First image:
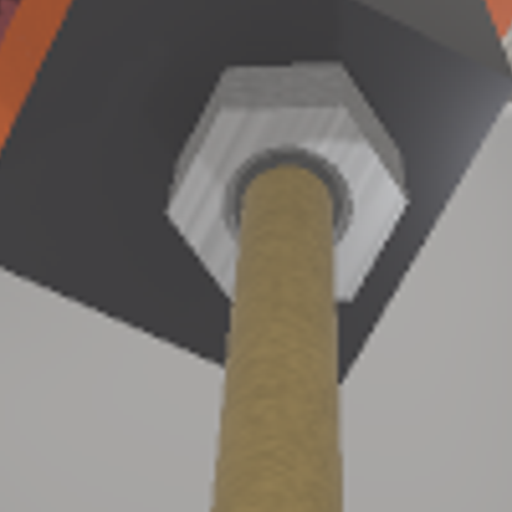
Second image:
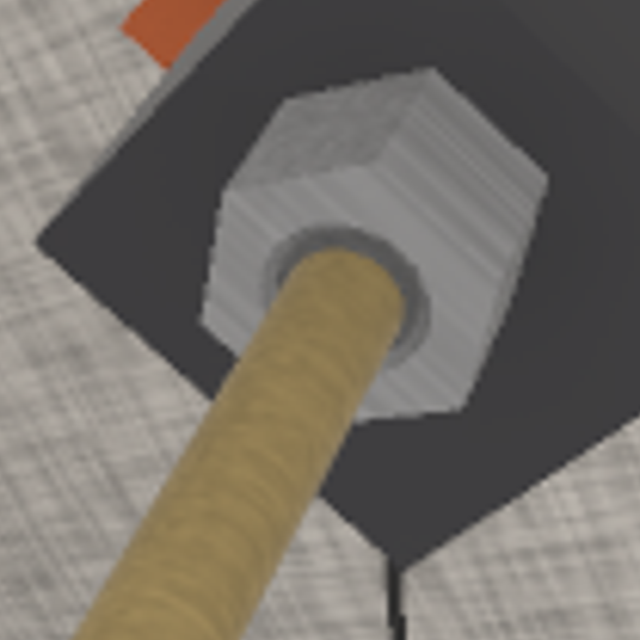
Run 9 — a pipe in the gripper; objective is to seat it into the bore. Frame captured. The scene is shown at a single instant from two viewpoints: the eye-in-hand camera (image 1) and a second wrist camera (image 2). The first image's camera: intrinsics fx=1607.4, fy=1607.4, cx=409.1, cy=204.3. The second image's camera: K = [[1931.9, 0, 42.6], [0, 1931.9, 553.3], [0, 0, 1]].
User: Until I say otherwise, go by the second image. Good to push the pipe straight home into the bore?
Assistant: Yes. It's lined up and straight, so push it straight in.
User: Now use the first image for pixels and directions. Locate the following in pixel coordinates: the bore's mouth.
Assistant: (287, 207)
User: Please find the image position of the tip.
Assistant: (287, 208)
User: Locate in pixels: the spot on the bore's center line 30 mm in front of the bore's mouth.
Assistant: (282, 366)
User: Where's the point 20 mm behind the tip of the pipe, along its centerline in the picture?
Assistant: (284, 306)
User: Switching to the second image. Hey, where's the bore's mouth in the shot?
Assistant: (344, 301)
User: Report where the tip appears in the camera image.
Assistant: (343, 303)
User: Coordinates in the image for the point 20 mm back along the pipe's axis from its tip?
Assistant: (240, 489)
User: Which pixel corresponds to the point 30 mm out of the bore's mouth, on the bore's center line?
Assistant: (179, 599)
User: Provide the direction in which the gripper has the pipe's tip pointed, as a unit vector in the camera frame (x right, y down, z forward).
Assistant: [0.40, -0.62, 0.67]
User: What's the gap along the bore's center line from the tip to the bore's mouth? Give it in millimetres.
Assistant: 0.1 mm
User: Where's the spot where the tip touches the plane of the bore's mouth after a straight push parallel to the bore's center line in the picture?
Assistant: (344, 301)
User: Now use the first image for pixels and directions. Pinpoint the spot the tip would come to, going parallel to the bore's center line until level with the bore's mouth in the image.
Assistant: (287, 207)
